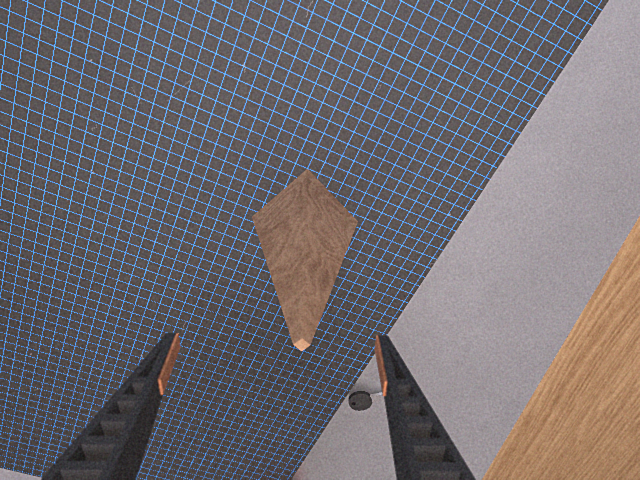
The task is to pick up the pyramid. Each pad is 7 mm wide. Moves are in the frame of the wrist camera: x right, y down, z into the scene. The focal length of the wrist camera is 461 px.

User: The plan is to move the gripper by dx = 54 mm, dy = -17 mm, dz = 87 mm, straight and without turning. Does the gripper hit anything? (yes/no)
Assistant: yes

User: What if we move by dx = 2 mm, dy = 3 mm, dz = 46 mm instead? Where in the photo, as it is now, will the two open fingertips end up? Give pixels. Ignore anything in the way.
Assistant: (213, 324) and (366, 325)

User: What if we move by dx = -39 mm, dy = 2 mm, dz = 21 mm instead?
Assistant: (99, 335) and (275, 337)

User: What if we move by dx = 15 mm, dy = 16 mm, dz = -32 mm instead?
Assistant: (196, 416) and (436, 417)

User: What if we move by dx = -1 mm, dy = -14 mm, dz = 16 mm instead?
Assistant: (190, 297) and (368, 299)
